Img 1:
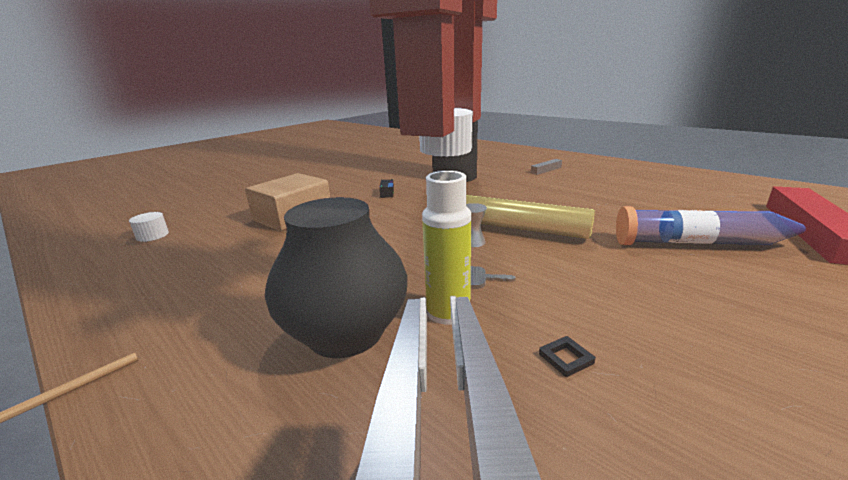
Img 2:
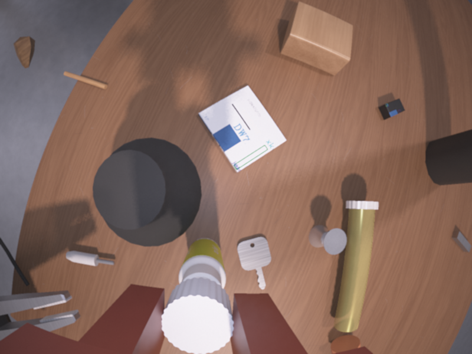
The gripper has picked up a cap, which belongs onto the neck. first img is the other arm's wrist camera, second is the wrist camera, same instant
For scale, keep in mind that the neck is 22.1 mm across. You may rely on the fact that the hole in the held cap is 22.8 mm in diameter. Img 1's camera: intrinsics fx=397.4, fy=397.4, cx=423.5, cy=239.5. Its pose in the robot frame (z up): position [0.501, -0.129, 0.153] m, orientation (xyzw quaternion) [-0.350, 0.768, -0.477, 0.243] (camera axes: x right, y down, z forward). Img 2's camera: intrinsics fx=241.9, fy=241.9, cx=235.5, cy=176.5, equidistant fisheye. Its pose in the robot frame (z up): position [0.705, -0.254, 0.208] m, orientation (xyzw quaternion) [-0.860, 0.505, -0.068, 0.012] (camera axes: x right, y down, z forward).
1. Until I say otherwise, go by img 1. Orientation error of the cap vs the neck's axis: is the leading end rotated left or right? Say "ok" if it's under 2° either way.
ok

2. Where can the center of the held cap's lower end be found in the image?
[445, 149]

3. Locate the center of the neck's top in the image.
[445, 176]

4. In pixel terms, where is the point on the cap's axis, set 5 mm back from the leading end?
[445, 140]

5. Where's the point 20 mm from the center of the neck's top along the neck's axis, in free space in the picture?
[445, 139]

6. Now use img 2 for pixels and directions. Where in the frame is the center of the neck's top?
[200, 292]

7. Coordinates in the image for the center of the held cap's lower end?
[199, 304]

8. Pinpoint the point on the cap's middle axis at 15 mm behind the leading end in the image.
[197, 321]

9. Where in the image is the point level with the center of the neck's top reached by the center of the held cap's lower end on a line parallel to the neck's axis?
[200, 293]

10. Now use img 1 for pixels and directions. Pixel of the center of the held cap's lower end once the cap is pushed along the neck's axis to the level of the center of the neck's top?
[445, 176]
